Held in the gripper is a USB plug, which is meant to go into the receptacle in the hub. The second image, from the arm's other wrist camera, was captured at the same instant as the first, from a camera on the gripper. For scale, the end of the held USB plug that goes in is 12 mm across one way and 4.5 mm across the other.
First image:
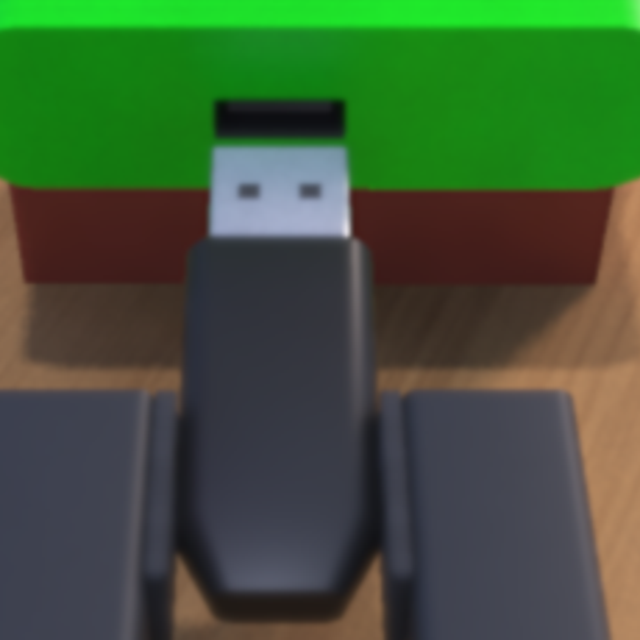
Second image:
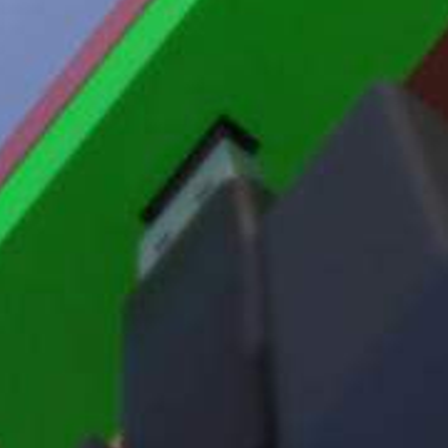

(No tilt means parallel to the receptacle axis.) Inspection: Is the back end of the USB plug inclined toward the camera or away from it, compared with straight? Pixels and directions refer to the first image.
The back end is inclined 3° away from the camera.
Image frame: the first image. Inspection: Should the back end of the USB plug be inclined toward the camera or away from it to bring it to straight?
The back end should be inclined 3° toward the camera.
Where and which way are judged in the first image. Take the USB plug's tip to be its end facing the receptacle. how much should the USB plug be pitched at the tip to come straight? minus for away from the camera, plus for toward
-3°
